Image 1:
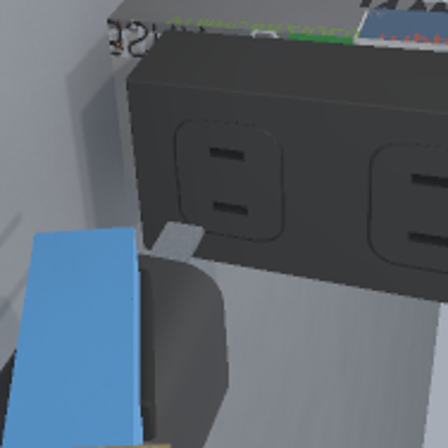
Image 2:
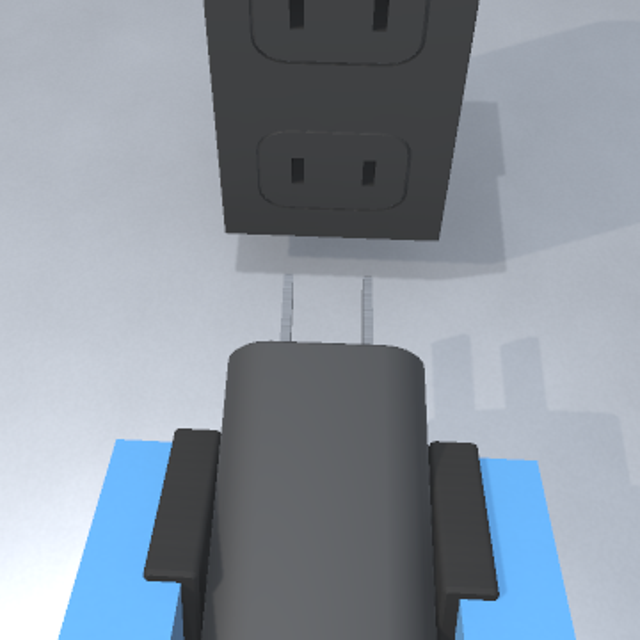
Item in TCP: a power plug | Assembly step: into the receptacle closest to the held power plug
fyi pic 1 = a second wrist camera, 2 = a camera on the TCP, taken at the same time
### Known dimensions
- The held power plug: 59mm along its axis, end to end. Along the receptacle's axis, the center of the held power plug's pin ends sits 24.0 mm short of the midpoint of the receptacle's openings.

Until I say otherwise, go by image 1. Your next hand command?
It's lined up and straight, so slide it straight in.
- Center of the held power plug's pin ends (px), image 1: (189, 255)
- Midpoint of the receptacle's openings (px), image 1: (228, 181)
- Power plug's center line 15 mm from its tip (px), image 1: (159, 311)
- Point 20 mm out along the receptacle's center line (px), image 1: (195, 242)
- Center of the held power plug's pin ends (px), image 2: (327, 284)
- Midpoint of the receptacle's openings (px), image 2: (333, 172)
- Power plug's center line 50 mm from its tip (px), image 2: (319, 604)
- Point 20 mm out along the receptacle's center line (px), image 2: (330, 264)
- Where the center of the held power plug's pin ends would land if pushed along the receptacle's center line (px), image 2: (331, 172)
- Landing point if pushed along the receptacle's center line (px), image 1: (228, 180)
